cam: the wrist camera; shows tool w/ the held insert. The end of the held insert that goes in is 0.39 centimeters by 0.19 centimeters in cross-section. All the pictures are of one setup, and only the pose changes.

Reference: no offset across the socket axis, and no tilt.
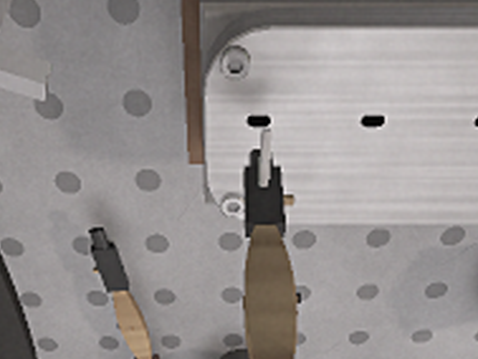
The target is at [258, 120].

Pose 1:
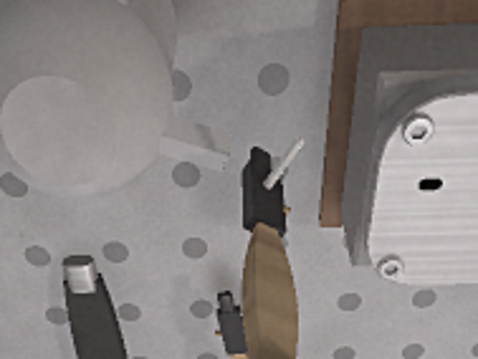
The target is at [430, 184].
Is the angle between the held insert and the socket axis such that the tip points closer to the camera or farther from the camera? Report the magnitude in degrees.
4° closer
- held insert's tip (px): [260, 153]

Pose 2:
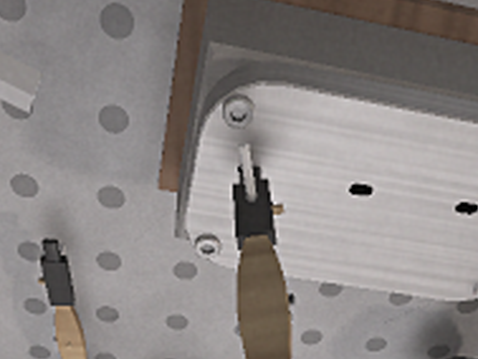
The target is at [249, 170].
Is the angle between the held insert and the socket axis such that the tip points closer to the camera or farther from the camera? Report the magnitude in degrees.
4° farther
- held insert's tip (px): [249, 171]

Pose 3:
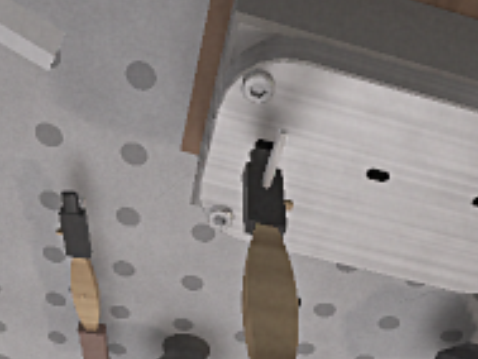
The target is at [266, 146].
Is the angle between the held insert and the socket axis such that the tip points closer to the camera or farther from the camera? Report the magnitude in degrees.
5° farther
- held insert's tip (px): [260, 153]

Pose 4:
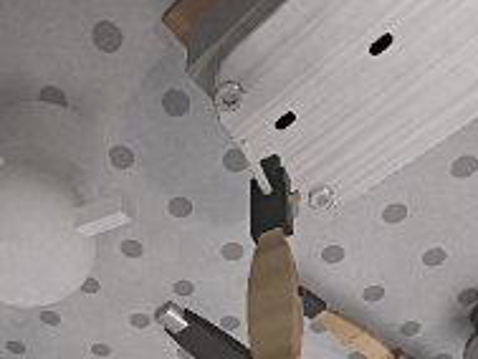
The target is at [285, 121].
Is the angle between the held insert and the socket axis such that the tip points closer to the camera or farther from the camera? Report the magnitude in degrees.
0°
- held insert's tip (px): [269, 161]

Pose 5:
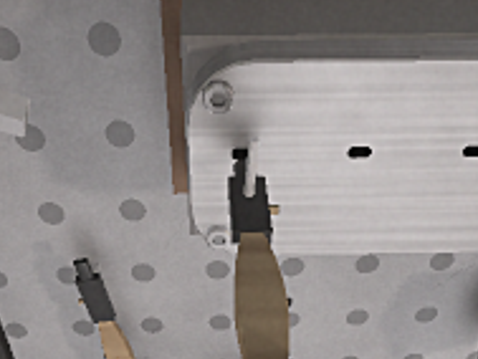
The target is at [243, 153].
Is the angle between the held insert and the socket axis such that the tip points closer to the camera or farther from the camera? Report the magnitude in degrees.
1° farther
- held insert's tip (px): [243, 165]
